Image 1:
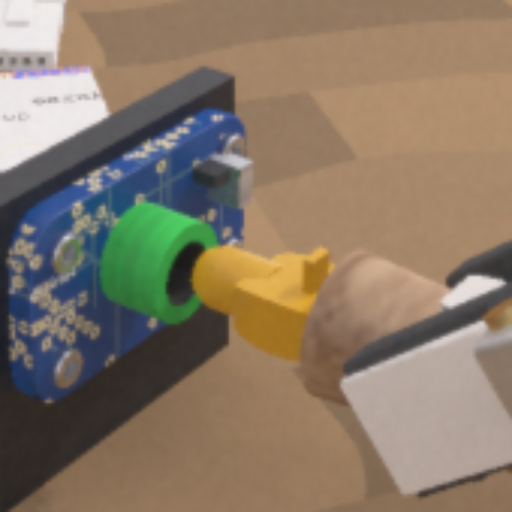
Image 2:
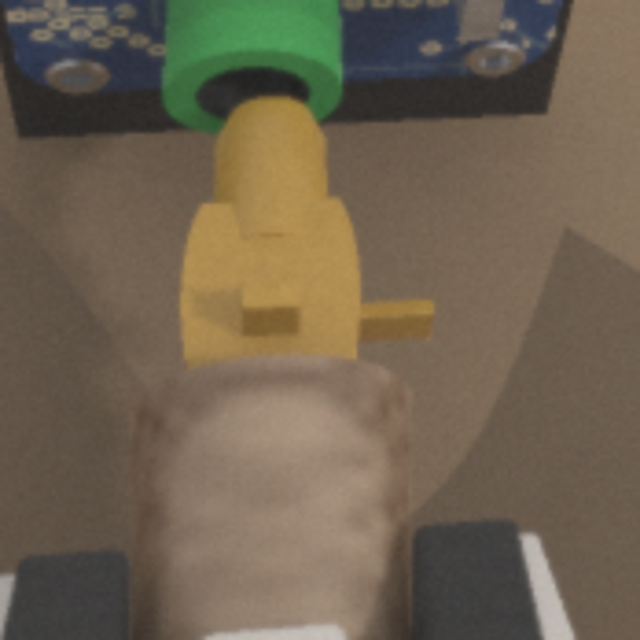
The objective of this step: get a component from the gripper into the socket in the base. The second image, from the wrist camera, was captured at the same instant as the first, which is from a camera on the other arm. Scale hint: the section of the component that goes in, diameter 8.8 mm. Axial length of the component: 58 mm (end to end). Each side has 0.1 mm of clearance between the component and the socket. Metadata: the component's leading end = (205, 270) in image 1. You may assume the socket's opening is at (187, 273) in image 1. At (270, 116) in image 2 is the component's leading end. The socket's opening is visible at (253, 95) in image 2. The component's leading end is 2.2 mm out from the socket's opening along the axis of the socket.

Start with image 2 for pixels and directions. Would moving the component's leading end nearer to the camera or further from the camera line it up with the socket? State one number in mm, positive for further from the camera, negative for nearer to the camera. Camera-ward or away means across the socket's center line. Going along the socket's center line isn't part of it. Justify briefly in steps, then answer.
Image 2: tip at (270, 116), socket at (253, 95)
Image 1: tip at (205, 270), socket at (187, 273)
Let g be the gap along the axis, d the offset away from image 2's camera, and s the offset to the right in image 2
s ≈ 1.4 mm
In image 2 it looks 1.7 mm out along the axis: 0.88 g + 0.47 d = 1.7
In image 1 it looks -1.2 mm across the axis (down is positive): 0.81 d - 0.59 s = -1.2
Solving: g = 2.2 mm, d = -0.5 mm
So: 0.5
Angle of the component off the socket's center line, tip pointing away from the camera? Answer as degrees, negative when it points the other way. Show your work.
Tip at (270, 116)
30 mm back along its center line: (272, 531)
If it were straight, that would be at (272, 531)
The difference has a component of 0.0 px nearer to the camera
At about 4.56 px/mm, that's 0.0 / 4.56 = 0.0 mm
Its rear end leans asin(0.0 / 30) = 0° that way
So: 0
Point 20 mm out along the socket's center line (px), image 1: (307, 320)
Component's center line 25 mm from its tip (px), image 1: (359, 330)
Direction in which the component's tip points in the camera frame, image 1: [-0.83, -0.24, 0.50]
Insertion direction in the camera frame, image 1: [-0.83, -0.24, 0.50]
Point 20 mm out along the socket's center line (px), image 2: (252, 349)
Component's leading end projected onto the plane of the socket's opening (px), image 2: (270, 91)
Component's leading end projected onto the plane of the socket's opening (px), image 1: (193, 265)
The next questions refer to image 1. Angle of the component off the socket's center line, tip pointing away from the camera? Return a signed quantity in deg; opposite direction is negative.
0
